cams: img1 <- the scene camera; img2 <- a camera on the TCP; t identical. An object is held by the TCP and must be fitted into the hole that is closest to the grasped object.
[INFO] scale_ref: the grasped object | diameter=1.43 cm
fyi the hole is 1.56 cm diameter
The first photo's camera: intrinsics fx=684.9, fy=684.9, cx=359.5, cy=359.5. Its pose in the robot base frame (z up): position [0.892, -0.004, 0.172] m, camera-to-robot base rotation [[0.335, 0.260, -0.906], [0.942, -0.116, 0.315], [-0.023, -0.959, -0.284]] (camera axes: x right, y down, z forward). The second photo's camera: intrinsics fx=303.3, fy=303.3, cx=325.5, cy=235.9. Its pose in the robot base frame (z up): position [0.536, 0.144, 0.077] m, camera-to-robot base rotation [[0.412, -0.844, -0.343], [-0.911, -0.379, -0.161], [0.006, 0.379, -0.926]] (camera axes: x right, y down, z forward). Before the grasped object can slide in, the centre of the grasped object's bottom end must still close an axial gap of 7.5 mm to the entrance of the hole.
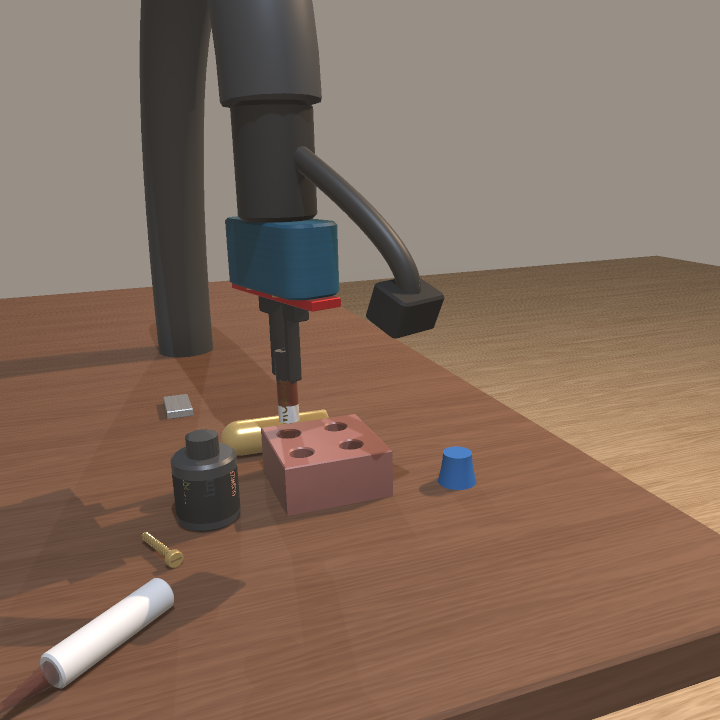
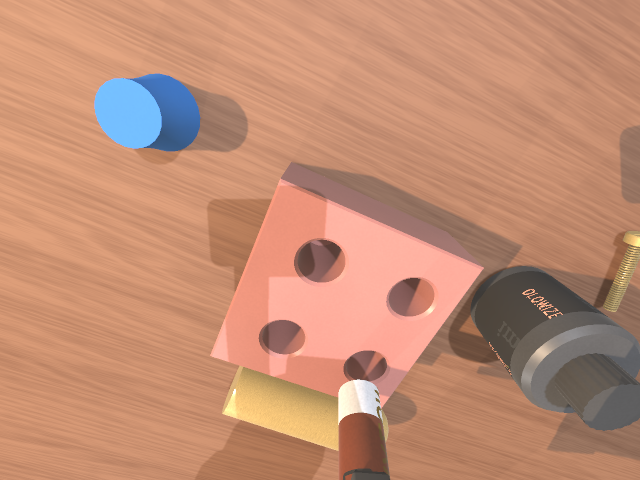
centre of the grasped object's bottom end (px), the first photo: (289, 420)
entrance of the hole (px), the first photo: (288, 433)
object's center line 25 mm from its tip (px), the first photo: (287, 385)
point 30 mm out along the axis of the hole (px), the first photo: (286, 392)
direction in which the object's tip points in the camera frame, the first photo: [0.04, 0.98, 0.20]
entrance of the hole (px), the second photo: (366, 368)
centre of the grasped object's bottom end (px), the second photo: (358, 392)
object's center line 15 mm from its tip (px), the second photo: (361, 435)
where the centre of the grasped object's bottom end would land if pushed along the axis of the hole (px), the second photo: (356, 375)
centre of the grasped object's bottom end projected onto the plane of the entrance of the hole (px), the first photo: (289, 430)

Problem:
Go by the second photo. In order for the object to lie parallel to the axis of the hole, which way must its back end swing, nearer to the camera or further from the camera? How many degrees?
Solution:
4 deg nearer

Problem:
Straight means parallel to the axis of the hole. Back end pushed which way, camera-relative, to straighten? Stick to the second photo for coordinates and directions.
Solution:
Toward the camera.

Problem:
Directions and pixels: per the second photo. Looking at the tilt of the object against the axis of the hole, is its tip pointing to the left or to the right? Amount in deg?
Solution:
3 deg right

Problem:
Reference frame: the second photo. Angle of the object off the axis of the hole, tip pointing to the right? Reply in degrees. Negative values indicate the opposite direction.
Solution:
3

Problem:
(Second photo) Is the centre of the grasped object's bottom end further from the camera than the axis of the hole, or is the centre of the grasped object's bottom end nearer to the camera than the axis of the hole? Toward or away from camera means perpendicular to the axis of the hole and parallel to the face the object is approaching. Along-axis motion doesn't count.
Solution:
further

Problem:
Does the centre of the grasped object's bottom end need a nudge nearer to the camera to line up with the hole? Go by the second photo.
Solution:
yes

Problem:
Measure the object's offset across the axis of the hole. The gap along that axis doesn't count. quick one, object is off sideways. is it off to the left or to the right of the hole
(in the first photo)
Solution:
to the right

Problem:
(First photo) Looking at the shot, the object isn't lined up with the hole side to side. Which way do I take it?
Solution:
Left
